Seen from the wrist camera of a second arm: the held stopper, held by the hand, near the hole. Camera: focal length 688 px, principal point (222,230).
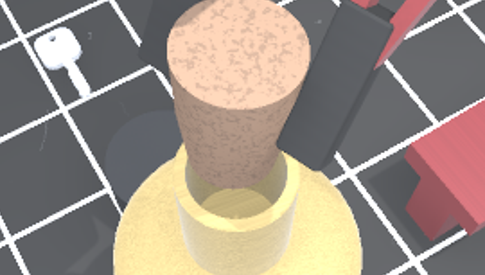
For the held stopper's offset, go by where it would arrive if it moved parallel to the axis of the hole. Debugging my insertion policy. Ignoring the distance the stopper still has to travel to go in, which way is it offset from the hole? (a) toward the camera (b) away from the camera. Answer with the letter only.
a
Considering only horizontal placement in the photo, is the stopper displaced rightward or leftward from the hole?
It's displaced leftward.
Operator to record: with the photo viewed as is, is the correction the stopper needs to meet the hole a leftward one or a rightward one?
Rightward
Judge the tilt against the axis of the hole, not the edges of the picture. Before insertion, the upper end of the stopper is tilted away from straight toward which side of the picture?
Right
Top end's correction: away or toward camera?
toward
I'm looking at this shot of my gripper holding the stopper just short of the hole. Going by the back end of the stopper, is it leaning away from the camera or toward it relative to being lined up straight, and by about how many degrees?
Away from the camera, 2°
